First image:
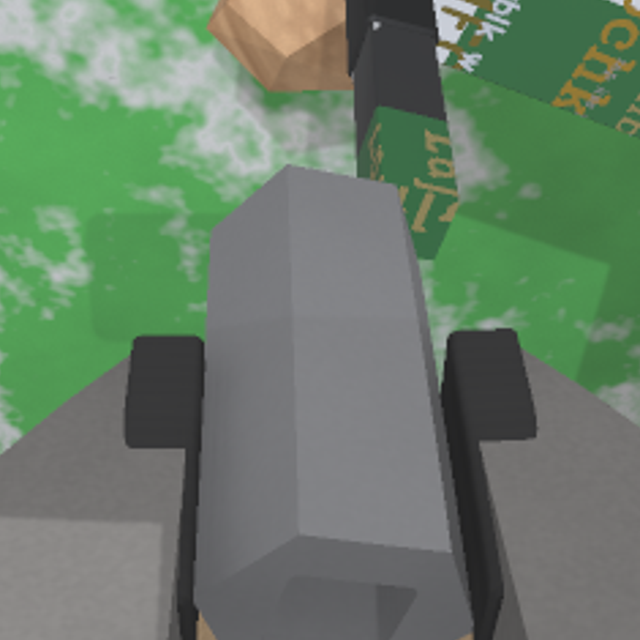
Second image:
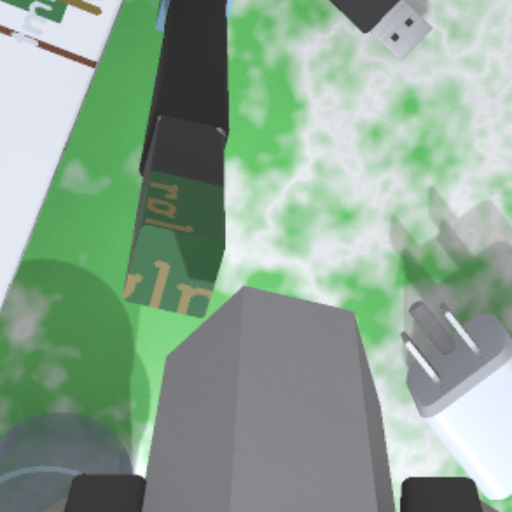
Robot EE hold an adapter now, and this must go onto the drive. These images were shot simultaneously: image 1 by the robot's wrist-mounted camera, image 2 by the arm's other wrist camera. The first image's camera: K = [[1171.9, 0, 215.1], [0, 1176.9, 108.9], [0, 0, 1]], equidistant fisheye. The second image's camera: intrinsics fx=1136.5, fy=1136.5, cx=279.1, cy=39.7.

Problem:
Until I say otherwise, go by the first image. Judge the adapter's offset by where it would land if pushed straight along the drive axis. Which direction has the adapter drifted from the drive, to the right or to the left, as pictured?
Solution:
It has drifted to the left.
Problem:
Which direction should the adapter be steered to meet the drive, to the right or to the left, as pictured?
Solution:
It should be steered to the right.
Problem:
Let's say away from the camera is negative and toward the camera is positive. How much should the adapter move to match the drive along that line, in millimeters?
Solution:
-6.8 mm
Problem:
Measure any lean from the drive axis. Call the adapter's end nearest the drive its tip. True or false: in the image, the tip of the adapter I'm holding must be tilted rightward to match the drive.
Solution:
True
